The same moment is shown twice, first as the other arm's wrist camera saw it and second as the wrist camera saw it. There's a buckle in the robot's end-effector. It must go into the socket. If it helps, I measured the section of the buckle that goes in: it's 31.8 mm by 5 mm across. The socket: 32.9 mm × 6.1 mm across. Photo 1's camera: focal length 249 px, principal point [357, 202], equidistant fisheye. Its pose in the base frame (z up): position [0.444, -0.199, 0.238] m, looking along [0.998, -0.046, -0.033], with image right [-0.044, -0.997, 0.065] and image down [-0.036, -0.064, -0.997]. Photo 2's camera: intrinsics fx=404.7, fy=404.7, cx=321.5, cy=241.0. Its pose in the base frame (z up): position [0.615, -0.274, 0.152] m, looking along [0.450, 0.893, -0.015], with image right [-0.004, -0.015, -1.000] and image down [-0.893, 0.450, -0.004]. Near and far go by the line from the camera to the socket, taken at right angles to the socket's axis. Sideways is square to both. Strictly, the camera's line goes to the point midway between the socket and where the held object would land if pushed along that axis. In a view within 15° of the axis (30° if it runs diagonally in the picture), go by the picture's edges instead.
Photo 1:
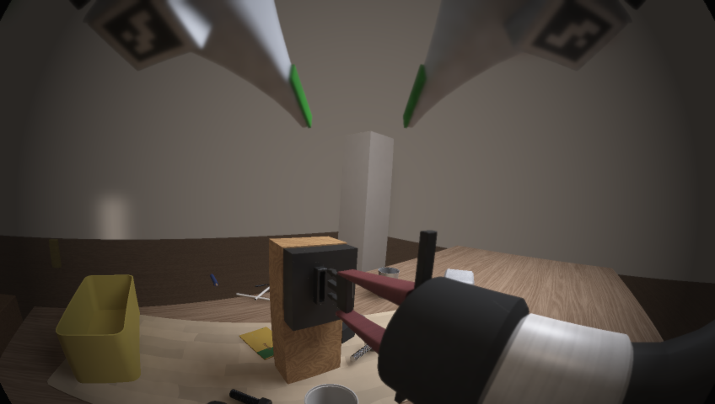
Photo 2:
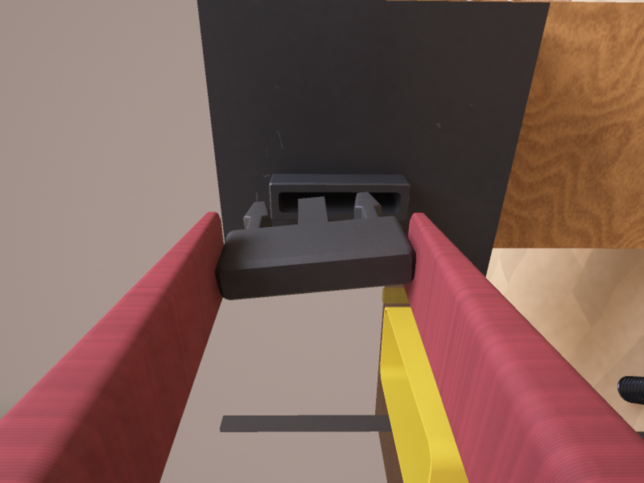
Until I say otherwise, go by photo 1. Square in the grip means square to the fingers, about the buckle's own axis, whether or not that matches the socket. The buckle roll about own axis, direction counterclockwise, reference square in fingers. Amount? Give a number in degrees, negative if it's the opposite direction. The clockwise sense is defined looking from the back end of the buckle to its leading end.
5

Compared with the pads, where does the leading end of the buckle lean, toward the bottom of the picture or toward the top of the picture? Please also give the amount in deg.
2° up

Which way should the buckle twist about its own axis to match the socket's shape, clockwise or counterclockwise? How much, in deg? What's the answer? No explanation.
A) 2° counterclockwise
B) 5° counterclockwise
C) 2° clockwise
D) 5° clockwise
D

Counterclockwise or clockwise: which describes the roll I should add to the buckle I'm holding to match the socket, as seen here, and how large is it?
Clockwise, 5°.

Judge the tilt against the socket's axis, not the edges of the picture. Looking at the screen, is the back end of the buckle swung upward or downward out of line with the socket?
downward

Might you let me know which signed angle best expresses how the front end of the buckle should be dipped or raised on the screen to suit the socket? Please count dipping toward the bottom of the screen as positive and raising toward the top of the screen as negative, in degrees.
+2°
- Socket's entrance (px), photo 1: [322, 287]
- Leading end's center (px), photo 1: [329, 282]
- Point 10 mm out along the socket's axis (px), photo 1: [327, 290]
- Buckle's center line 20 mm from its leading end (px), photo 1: [341, 290]
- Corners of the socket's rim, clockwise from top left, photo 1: [319, 271], [325, 270], [324, 301], [319, 302]
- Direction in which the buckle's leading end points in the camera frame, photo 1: [-0.61, -0.10, 0.78]
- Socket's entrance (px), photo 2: [339, 202]
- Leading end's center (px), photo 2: [312, 206]
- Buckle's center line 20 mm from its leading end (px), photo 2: [314, 244]
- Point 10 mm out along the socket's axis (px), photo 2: [341, 218]
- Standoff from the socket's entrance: 8.9 mm
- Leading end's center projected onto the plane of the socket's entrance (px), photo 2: [312, 193]
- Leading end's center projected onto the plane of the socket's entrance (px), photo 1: [324, 279]
